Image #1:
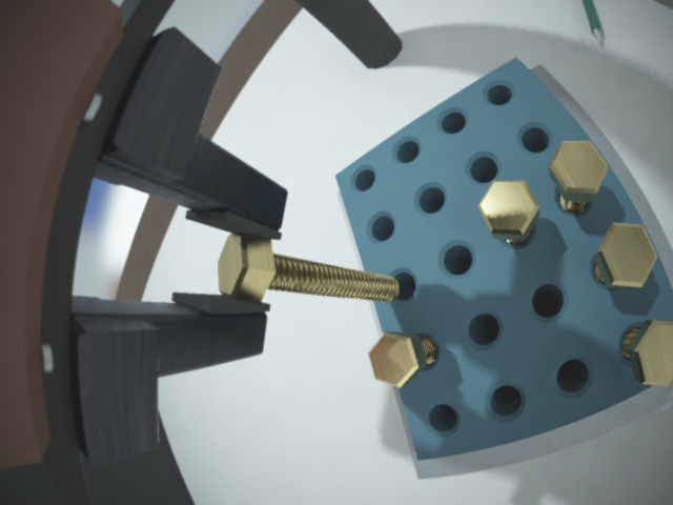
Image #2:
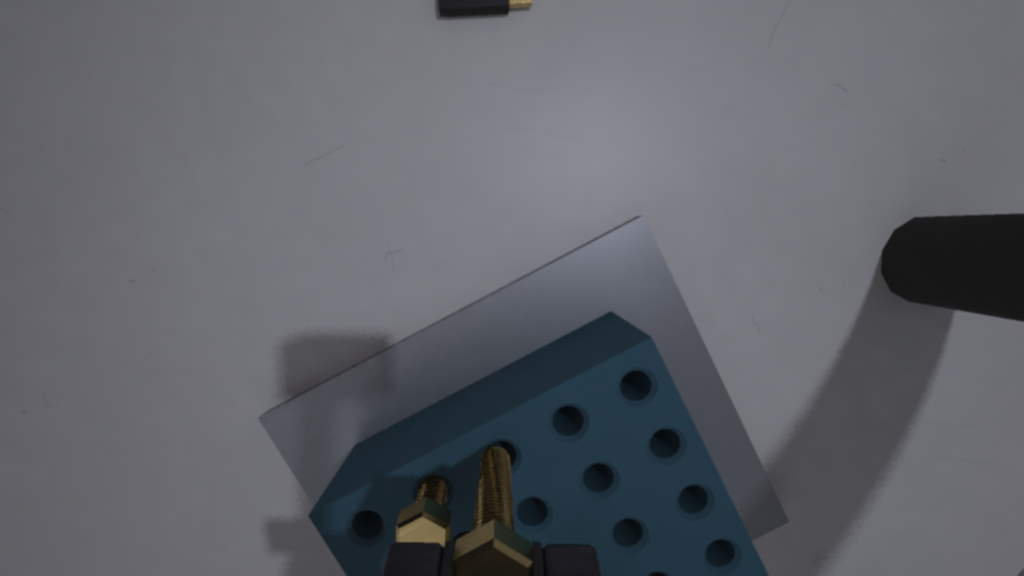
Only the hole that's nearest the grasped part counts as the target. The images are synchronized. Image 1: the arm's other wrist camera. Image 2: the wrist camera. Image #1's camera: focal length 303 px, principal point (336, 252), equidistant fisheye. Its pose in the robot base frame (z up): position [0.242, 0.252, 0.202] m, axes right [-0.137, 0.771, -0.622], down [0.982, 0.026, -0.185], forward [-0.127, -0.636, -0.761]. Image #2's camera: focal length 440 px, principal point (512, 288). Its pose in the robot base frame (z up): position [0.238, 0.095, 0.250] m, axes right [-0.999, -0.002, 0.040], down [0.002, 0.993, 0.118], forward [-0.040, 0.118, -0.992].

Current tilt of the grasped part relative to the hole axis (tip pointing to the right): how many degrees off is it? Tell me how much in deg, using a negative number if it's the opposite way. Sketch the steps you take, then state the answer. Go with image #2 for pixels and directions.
Tip at (495, 460)
50 mm back along its center line: (493, 526)
If it were straight, that would be at (496, 547)
The difference has a component of 2.0 px to the left
At about 3.44 px/mm, that's 2.0 / 3.44 = 0.6 mm
Its back end leans asin(0.6 / 50) = 1° that way, so its tip points to the right
Final answer: 1
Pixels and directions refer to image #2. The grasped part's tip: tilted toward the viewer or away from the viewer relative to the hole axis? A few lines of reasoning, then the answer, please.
Tip at (495, 460)
50 mm back along its center line: (493, 526)
If it were straight, that would be at (496, 547)
The difference has a component of 19.9 px toward the viewer
At about 3.18 px/mm, that's 19.9 / 3.18 = 6.3 mm
Its back end leans asin(6.3 / 50) = 7° that way, so its tip points away from the viewer
Final answer: Away
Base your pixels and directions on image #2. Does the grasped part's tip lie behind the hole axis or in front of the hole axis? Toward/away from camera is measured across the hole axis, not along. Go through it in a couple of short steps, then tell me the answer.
Image #2: tip at (495, 460), hole at (500, 458)
Image #1: tip at (388, 289), hole at (400, 286)
Let g be the gap along the axis, d the offset away from image #2's camera, and s the offset to the right in image #2
s ≈ -2.2 mm
In image #2 it looks 0.8 mm out along the axis: 0.47 g + 0.88 d + 0.01 s = 0.8
In image #1 it looks 5.1 mm out along the axis: 0.45 g - 0.89 d + 0.1 s = 5.1
Solving: g = 6.6 mm, d = -2.6 mm
Final answer: In front
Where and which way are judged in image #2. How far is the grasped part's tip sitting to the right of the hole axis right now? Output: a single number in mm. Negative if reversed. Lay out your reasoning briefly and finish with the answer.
Tip at (495, 460), hole at (500, 458)
Gap along the axis ≈ 6.6 mm
Pushed straight in, it lands at (495, 452)
Its miss has a component of 5.2 px to the left
Scale that way ≈ 2.39 px/mm
Offset = 5.2 / 2.39 = 2.2 mm
Final answer: -2.2
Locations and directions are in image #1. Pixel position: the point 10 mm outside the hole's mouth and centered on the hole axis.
(390, 284)
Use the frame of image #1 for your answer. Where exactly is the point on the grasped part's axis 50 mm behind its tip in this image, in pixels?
(300, 276)
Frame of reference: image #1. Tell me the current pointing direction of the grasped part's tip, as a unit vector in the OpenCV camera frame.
[0.71, 0.17, 0.68]
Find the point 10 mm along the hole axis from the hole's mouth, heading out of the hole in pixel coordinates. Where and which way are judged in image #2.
(501, 470)
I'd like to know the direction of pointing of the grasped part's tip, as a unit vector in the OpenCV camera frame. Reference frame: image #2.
[-0.03, 0.01, 1.00]
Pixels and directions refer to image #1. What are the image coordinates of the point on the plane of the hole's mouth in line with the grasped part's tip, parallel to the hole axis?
(395, 290)
